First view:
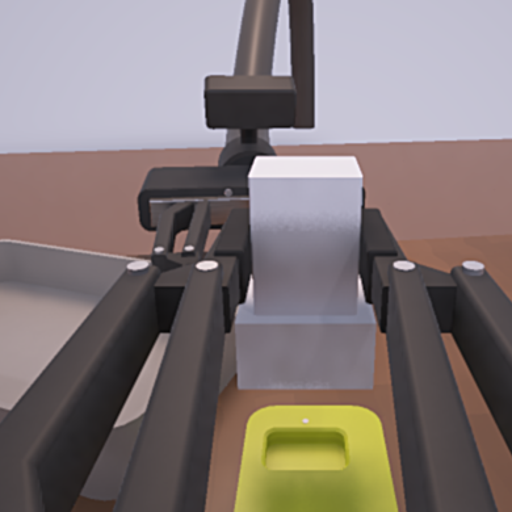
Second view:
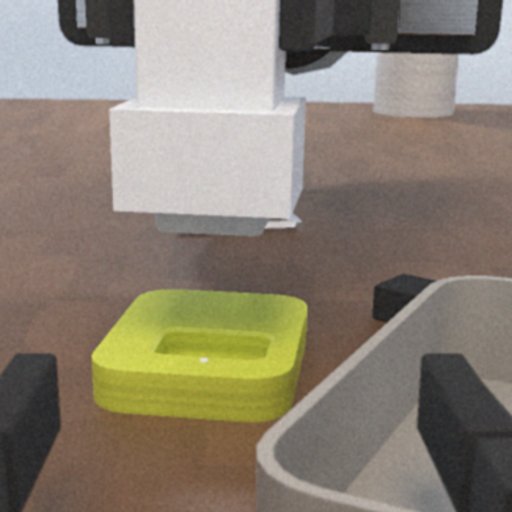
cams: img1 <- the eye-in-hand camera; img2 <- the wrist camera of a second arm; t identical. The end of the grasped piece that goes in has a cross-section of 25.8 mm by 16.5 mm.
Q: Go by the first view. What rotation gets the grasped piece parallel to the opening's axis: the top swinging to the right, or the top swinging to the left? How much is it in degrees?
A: 0.0°
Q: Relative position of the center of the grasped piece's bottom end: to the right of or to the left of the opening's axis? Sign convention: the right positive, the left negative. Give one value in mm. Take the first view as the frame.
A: 0.0
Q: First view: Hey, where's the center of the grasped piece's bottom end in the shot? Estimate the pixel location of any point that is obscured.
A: [305, 374]
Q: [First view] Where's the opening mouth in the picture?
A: [305, 447]
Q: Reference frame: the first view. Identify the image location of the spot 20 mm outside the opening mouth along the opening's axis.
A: [305, 398]
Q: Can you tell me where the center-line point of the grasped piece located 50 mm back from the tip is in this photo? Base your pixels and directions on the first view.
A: [305, 228]
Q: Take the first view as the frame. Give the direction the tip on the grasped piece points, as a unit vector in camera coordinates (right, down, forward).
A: [0.00, 0.94, 0.33]
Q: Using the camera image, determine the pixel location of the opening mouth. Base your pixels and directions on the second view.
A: [213, 342]
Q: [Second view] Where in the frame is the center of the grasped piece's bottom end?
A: [213, 226]
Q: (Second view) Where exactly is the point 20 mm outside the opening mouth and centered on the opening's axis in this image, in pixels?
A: [213, 264]
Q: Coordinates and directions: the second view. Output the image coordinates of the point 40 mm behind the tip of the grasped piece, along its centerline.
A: [213, 47]
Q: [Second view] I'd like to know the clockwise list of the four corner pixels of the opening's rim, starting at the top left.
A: [166, 327], [271, 333], [263, 359], [151, 352]
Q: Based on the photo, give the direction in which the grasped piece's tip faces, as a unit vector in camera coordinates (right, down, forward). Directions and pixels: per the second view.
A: [-0.01, 0.92, 0.38]
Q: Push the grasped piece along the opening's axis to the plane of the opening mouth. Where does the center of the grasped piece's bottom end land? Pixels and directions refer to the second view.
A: [213, 342]
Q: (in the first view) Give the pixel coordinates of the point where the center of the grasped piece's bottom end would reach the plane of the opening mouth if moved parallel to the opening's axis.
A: [305, 447]
